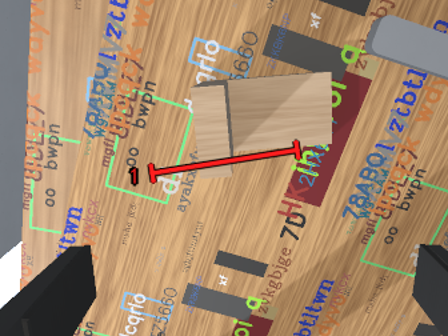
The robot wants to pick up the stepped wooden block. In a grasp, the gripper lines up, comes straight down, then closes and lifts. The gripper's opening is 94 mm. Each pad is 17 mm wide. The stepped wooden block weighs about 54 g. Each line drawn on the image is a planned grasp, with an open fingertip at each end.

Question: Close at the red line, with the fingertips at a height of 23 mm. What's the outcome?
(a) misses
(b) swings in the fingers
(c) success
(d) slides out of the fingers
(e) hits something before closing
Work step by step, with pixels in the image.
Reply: Open fingertips: (152, 173) and (297, 150)
Way in: clear.
The fingers overlap it by 44 mm from their tips.
Width at the pads: 16 mm
Once gripped, the pads press on it head-on.
Weight: about 54 g
Center of mass: (245, 117), 28 mm horizontally from the middle of where it's gripped
The pads can hold that.
Answer: c
